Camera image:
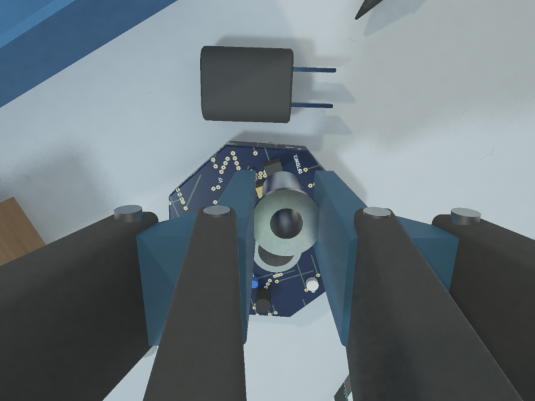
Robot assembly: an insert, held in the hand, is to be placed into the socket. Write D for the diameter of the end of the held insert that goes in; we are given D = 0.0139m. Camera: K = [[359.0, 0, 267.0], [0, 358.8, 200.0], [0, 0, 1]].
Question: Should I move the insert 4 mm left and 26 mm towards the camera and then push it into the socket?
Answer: Not yet. That move goes the wrong way. Shift the insert 4 mm left and 26 mm away from the camera. Then push it straight in.
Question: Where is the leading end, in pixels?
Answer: x=282, y=191
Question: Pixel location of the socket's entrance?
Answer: x=276, y=250
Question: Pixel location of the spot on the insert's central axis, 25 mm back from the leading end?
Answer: x=285, y=217
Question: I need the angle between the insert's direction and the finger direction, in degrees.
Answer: 0°
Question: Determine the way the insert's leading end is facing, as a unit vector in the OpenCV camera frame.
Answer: [0.00, -0.31, 0.95]
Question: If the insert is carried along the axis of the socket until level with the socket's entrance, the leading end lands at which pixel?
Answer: x=281, y=185
